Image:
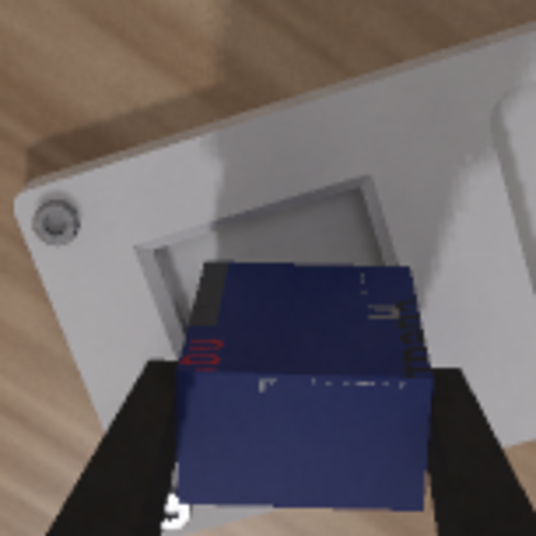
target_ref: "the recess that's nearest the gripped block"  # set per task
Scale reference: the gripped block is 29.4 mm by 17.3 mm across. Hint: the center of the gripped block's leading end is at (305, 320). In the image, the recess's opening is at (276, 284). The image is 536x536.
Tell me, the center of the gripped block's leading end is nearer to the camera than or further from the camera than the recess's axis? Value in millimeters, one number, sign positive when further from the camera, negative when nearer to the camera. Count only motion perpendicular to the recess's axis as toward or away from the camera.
4.4

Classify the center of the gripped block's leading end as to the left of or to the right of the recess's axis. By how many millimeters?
4.6 mm right

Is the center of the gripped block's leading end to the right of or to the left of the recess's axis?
right

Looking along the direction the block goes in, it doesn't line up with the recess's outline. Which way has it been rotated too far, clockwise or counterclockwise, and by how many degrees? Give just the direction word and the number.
clockwise 19

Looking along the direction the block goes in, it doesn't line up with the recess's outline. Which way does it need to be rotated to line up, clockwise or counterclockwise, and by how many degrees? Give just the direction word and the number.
counterclockwise 19
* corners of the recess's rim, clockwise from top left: (150, 254), (361, 190), (399, 314), (195, 373)
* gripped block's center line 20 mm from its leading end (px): (304, 374)
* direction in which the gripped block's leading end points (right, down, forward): [0.01, -0.38, 0.92]
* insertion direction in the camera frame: [0.01, -0.38, 0.92]
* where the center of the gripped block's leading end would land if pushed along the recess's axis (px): (305, 314)
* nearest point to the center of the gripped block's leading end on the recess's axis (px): (275, 290)
